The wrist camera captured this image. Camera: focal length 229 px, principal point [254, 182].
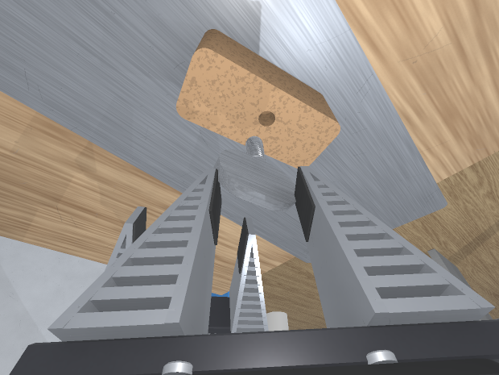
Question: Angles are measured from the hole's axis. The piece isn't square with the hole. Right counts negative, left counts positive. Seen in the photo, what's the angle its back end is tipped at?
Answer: -2°

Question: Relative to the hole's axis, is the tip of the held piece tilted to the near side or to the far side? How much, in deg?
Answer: far side, 8°

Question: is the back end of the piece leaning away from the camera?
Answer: no

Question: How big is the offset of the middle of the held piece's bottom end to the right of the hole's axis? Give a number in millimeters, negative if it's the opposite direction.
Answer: -9

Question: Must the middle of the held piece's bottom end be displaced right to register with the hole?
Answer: yes

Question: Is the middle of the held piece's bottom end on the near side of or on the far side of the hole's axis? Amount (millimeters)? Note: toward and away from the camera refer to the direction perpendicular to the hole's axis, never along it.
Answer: far side, 4 mm

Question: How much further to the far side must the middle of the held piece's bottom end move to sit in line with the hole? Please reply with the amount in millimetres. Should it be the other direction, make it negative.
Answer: -4
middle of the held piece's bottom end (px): [254, 143]
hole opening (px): [266, 118]
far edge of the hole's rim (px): [267, 126]
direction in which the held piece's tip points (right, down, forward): [-0.04, -0.58, 0.81]
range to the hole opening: 14.6 cm
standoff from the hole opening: 19 mm
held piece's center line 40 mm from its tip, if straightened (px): [256, 195]
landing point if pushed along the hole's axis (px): [253, 126]
